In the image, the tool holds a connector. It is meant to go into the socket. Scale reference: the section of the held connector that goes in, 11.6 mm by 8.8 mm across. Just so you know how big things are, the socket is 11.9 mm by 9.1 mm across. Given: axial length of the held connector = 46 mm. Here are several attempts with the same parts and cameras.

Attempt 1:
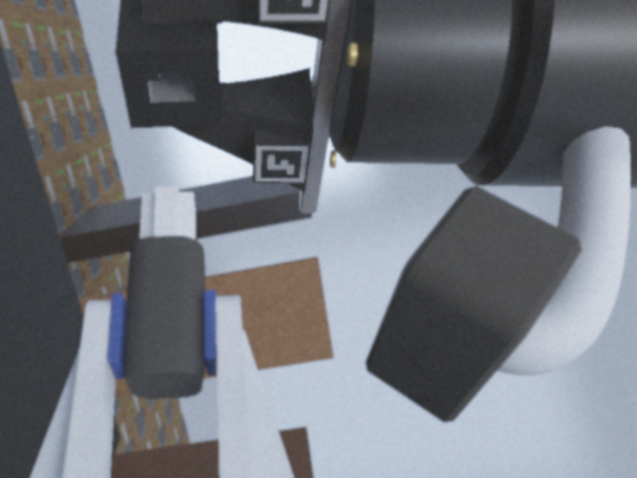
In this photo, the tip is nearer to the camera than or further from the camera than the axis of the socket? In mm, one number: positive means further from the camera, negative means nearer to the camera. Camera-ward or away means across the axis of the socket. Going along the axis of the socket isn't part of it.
0
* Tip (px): [169, 201]
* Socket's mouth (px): [171, 91]
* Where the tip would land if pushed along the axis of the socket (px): [171, 91]

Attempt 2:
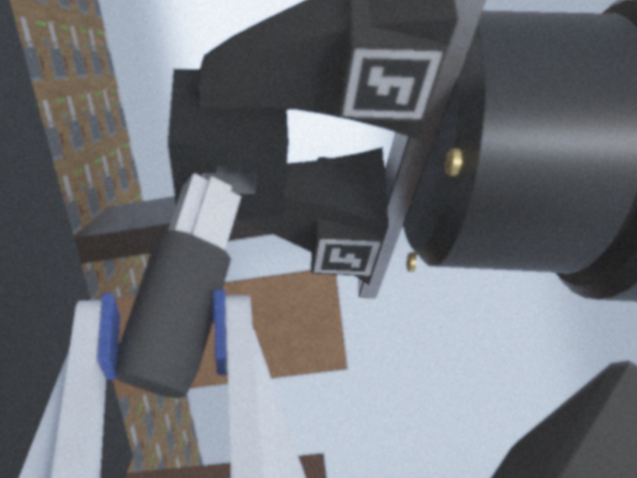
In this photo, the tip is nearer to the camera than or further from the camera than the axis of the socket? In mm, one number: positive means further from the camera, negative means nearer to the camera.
0
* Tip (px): [212, 190]
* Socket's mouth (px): [229, 183]
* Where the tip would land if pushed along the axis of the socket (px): [212, 183]

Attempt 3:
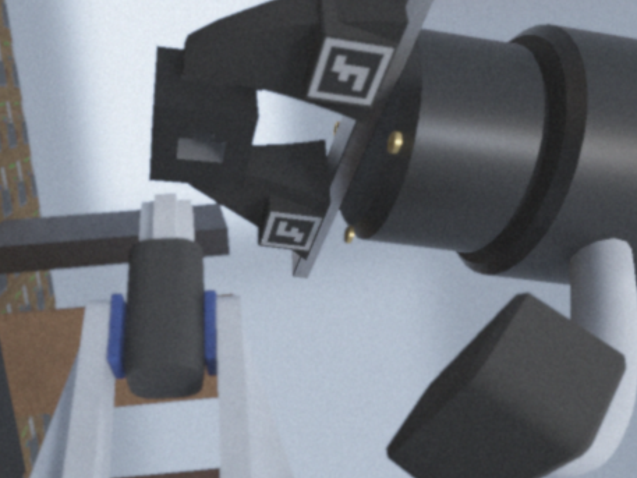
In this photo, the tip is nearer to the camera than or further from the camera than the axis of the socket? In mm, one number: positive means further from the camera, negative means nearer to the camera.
-1
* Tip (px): [167, 209]
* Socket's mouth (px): [201, 150]
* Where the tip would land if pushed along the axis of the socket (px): [169, 148]

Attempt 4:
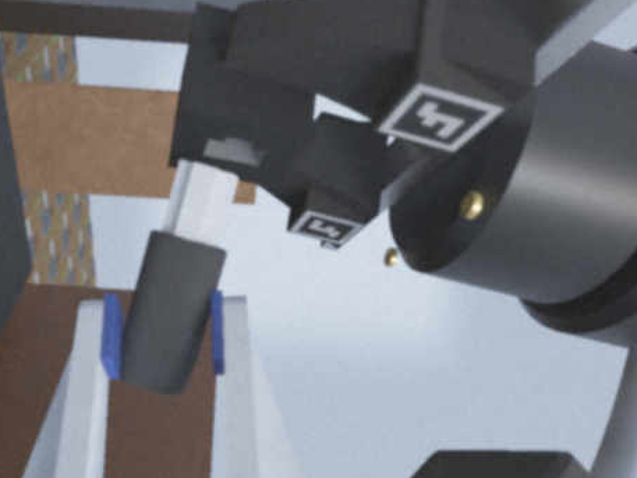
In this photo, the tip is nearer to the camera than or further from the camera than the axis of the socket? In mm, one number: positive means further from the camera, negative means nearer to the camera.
-1
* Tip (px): [210, 168]
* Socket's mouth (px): [234, 152]
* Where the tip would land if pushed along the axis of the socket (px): [212, 148]

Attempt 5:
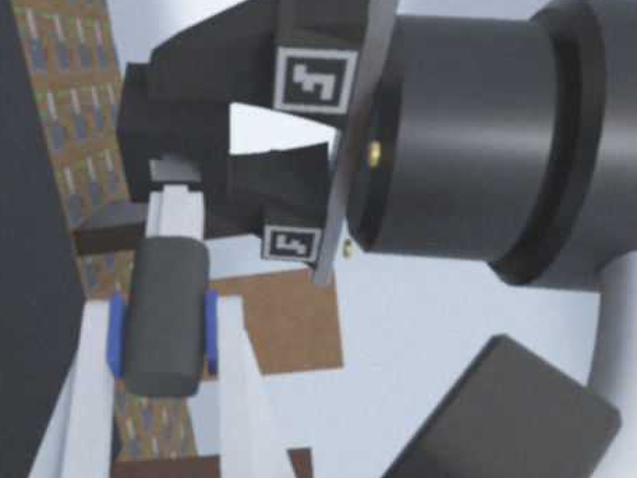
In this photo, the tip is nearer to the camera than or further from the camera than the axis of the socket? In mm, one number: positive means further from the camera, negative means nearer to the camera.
-1
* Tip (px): [178, 201]
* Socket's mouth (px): [175, 170]
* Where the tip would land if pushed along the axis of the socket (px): [181, 167]

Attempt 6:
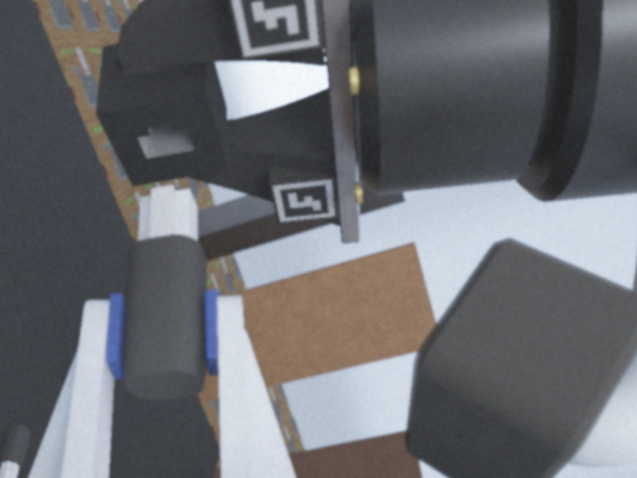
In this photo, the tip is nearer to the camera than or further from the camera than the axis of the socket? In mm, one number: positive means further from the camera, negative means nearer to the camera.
4
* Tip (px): [169, 201]
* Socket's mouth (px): [166, 143]
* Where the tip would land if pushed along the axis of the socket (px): [170, 156]

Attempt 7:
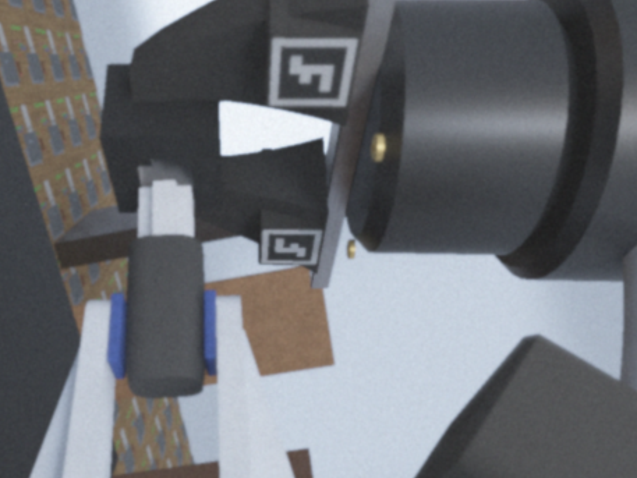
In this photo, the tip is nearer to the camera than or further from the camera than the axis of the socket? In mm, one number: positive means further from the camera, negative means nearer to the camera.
3
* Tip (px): [166, 194]
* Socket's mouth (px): [166, 176]
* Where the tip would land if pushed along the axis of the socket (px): [167, 185]
